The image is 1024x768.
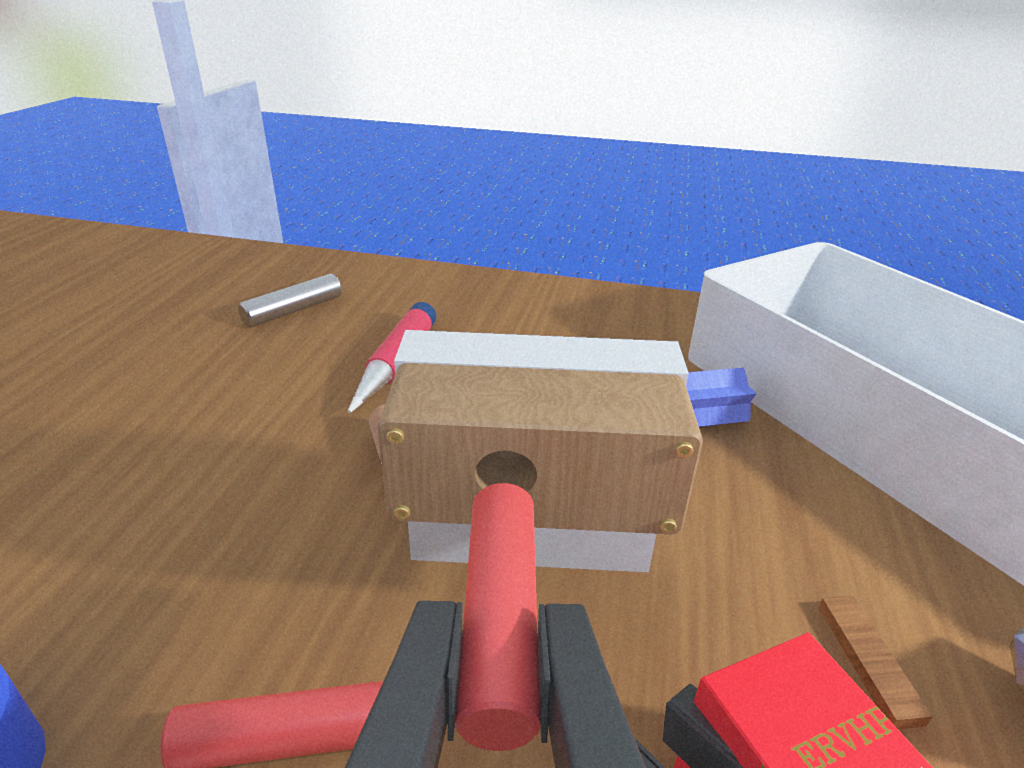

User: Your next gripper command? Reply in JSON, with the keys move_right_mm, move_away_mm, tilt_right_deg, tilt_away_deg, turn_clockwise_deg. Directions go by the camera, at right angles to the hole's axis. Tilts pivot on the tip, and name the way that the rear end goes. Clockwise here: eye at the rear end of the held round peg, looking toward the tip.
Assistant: {"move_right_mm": 0.2, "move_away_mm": -3.6, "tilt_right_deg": -2, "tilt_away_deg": 1, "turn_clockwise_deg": 0}
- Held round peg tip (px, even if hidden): (503, 504)
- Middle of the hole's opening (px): (506, 474)
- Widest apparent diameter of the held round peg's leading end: 54 px
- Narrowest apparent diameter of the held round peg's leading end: 40 px
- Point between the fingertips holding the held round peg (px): (500, 631)
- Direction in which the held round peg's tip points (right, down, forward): [0.01, -0.54, 0.84]
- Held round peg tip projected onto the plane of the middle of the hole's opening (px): (504, 483)
